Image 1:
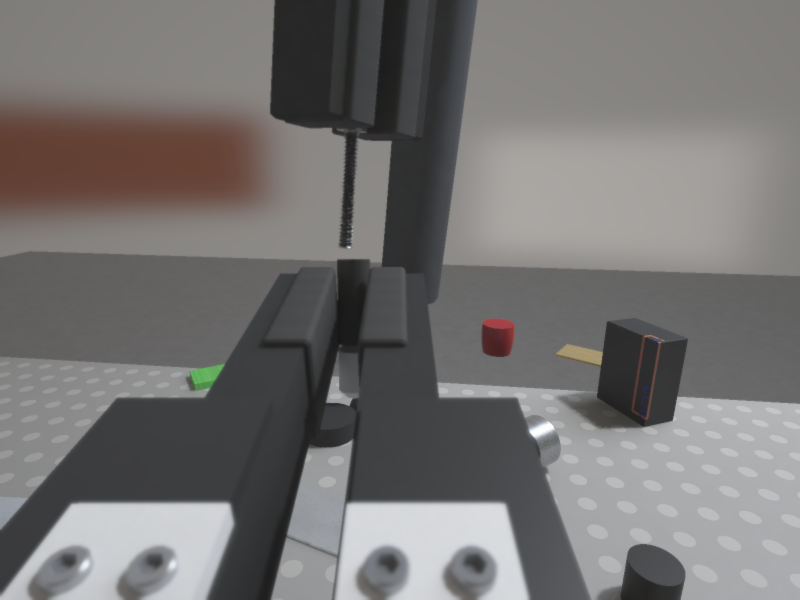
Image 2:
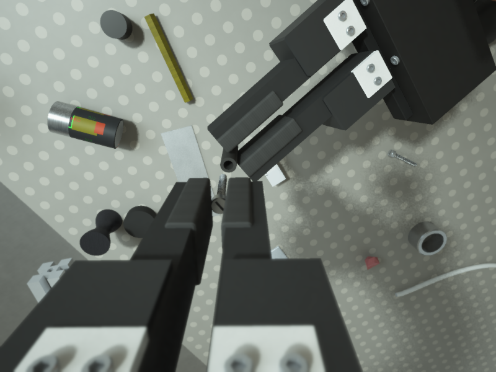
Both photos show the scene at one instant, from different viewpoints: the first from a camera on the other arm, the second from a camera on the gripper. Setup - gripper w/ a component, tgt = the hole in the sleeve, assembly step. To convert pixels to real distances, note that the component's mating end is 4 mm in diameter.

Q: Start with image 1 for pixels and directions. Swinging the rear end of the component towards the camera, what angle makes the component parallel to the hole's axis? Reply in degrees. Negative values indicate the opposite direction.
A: -7

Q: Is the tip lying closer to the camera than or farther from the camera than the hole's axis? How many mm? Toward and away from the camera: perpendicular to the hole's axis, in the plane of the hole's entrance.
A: 6 mm farther

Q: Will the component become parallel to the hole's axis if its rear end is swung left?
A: Yes

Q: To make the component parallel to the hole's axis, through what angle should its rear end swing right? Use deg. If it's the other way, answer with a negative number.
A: -4

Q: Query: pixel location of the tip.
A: (345, 247)

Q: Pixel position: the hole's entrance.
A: (353, 259)

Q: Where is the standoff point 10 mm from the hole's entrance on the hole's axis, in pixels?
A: (353, 220)

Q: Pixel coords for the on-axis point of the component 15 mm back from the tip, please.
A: (348, 191)

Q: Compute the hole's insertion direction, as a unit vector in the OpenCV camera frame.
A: [0.00, 0.99, 0.12]

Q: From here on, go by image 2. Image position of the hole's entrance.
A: (228, 165)

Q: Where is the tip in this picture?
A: (223, 177)

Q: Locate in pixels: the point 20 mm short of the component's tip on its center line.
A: (221, 192)

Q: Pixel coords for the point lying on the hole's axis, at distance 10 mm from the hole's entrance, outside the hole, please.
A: (227, 174)

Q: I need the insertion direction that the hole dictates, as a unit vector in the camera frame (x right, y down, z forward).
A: [0.01, -0.50, 0.87]

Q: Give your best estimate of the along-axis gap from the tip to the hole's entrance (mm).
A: 3

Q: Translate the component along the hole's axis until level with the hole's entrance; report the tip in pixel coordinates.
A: (223, 174)

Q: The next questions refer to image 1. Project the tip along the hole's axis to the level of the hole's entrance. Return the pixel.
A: (345, 258)
